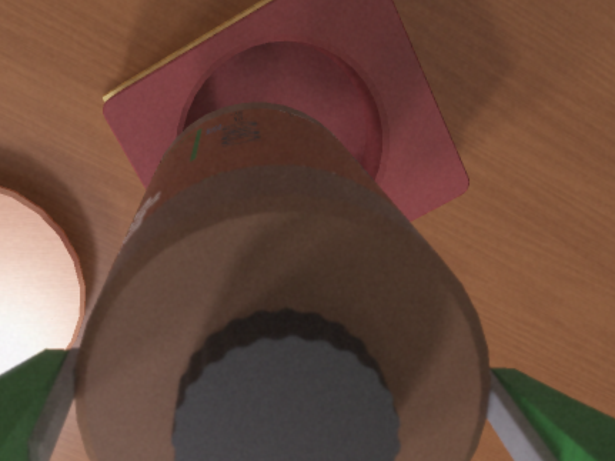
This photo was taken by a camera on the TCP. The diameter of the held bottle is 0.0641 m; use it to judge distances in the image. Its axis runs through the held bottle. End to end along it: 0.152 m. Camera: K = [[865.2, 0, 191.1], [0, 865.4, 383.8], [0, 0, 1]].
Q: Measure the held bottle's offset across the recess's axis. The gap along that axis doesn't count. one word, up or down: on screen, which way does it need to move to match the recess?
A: up
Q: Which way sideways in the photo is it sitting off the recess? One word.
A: left
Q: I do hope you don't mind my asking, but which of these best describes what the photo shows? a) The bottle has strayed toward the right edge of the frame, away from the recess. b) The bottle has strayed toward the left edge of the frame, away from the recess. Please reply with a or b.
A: b
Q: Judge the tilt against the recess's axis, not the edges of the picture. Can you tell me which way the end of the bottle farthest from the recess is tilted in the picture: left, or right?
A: Left
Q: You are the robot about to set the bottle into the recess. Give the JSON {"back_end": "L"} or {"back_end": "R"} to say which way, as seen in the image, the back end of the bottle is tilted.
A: {"back_end": "L"}
